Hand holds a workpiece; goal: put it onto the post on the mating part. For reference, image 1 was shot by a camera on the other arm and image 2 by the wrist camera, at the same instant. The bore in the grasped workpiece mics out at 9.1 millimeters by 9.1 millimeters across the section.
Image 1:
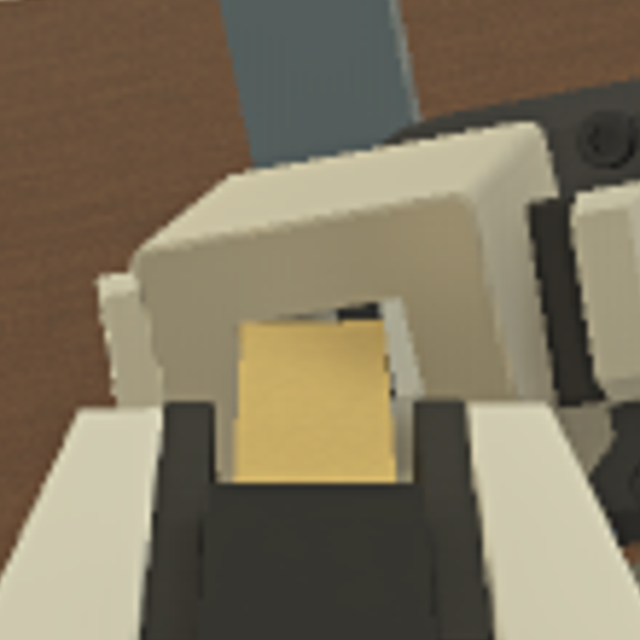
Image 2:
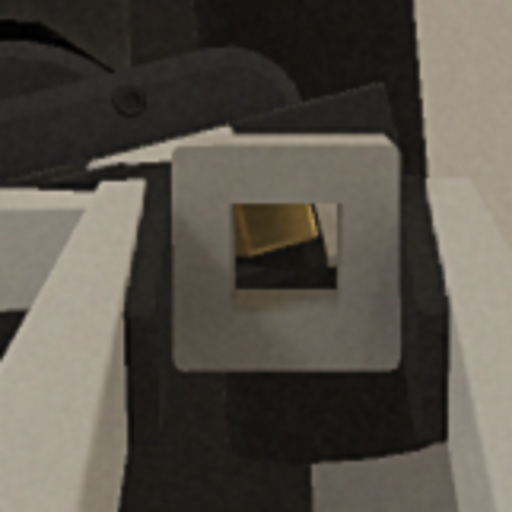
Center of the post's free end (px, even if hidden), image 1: [313, 386]
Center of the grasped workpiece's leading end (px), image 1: [337, 396]
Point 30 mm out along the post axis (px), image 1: [312, 220]
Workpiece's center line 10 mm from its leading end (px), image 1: [390, 340]
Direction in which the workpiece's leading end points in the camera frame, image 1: [-0.28, 0.31, -0.91]
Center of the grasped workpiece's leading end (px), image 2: [286, 239]
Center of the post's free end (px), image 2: [275, 209]
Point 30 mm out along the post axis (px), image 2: [379, 211]
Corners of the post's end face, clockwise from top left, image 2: [236, 186], [297, 169], [313, 233], [252, 250]
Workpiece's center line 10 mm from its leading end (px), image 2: [286, 251]
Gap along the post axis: 5.5 mm
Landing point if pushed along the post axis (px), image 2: [269, 238]
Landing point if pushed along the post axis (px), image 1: [338, 431]

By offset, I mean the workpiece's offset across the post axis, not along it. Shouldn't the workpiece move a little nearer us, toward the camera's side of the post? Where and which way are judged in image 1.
Yes

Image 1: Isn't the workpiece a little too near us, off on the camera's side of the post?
No

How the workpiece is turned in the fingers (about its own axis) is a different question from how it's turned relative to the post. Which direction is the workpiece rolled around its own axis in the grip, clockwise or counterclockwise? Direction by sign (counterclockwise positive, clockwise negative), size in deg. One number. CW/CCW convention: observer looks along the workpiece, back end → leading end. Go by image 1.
0

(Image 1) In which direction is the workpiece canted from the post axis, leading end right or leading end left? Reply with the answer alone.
Left

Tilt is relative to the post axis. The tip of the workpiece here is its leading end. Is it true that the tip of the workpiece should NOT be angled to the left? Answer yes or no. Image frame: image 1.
yes

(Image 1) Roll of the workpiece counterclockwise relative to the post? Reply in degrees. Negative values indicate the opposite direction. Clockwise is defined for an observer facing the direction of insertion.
-14

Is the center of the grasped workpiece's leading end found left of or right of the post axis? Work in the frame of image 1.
Right

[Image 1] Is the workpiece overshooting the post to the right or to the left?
right

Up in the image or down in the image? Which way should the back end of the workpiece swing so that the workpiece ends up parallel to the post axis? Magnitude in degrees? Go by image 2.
5 deg up

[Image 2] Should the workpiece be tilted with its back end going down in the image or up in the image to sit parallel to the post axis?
Up

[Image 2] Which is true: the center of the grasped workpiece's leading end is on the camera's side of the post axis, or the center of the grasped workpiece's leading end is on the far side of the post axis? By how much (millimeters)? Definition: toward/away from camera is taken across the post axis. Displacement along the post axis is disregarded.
0.5 mm to the camera's side
